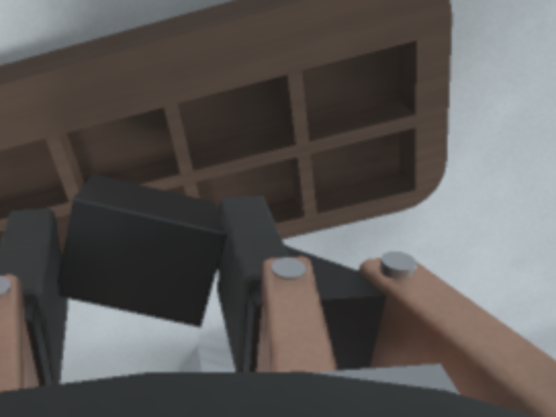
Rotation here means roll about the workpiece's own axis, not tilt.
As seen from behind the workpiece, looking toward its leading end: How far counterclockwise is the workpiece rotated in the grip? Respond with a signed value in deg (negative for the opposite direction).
-15.9
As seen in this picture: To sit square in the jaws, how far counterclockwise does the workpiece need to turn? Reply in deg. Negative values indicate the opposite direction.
+15.9
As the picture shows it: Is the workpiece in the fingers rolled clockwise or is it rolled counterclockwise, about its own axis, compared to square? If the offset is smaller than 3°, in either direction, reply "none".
clockwise
